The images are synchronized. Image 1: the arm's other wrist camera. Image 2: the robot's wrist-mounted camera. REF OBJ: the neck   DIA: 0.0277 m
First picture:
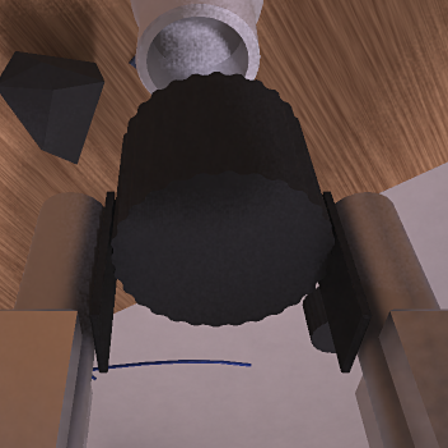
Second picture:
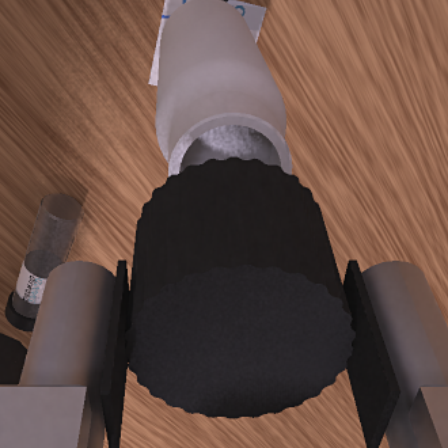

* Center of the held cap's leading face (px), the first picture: x=212, y=153
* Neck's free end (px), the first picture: x=197, y=63
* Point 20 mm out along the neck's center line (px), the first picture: x=197, y=122
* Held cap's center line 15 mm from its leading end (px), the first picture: x=216, y=206
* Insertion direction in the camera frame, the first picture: [0.02, -0.75, 0.66]
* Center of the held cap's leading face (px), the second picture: x=229, y=239
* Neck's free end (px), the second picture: x=230, y=174
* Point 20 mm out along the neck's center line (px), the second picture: x=239, y=218
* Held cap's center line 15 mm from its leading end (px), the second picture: x=234, y=295
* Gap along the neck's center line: 29 mm
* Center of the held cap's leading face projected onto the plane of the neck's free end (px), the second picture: x=218, y=172
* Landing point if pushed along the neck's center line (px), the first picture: x=209, y=65
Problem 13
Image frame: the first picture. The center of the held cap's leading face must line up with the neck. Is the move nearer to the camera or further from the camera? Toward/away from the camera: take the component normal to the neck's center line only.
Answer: Nearer
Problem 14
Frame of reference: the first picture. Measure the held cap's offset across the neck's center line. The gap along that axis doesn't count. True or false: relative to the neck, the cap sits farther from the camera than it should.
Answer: True
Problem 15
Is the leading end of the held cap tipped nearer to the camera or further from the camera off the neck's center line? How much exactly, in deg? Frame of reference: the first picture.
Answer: Further, 7°
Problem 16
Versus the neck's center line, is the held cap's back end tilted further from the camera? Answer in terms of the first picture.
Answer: No
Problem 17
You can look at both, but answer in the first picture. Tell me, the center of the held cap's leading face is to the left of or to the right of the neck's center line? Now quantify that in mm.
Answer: Right, 3 mm
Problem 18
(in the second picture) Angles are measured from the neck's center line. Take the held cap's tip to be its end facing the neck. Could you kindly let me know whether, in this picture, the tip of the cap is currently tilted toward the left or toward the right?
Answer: The tip is tilted toward the right.
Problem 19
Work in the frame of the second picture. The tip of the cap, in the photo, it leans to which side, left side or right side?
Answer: right
